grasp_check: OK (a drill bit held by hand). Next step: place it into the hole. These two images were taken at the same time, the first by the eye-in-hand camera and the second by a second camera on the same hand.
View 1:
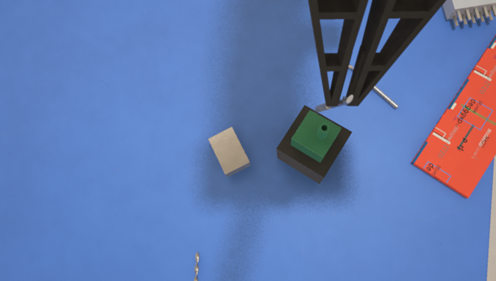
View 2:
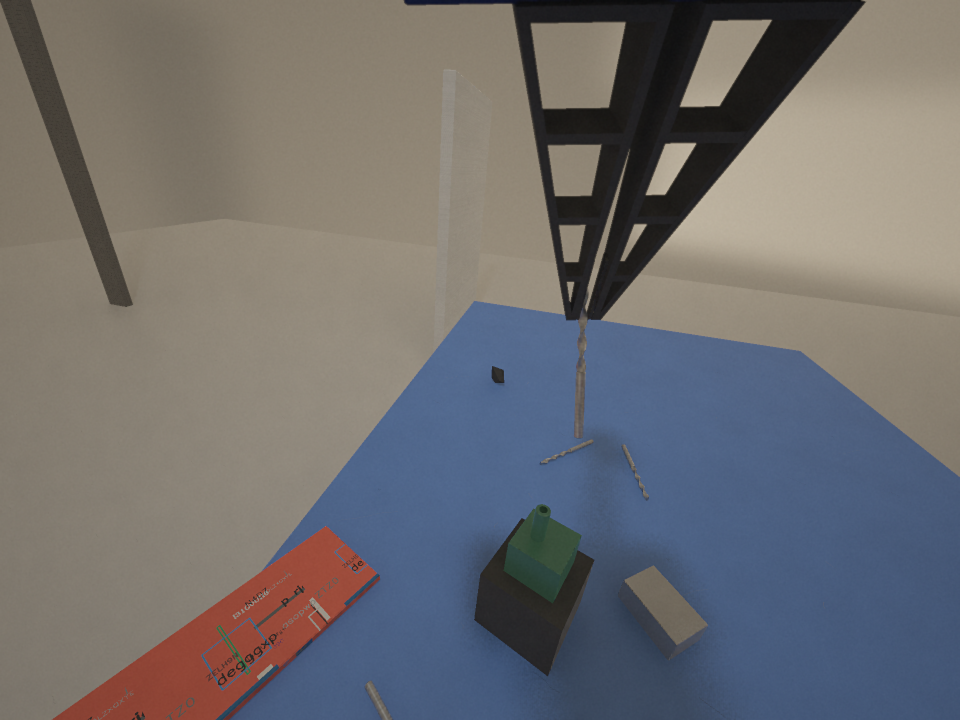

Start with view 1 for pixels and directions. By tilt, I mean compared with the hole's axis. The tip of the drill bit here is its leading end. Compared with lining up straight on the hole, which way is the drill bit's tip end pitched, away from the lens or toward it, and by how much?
Away from the lens, 13°
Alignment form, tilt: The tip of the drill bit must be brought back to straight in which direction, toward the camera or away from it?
The tip must be brought back 13° toward the camera.
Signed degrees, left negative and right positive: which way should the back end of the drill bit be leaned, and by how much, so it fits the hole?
-11°
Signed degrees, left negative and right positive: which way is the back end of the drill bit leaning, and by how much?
+11°
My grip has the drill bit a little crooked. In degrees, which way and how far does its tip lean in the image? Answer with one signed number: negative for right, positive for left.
11°
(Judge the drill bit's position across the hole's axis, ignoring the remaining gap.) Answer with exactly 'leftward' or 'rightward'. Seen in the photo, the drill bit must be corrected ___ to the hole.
rightward
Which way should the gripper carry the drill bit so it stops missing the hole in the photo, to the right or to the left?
It should carry it to the right.
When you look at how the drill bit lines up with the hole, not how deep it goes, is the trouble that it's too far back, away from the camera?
No
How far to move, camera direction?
4 mm away from the camera.
